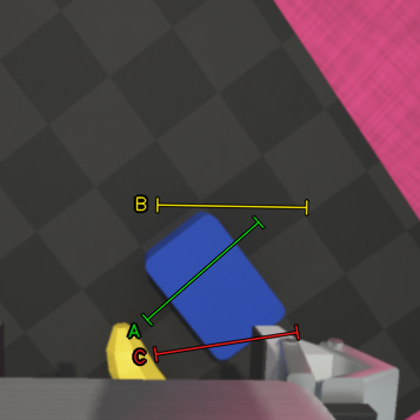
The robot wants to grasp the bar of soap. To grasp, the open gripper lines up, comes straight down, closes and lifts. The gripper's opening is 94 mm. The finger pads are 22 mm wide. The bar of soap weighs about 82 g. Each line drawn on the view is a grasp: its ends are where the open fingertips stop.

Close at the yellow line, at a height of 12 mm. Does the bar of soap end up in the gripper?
No.
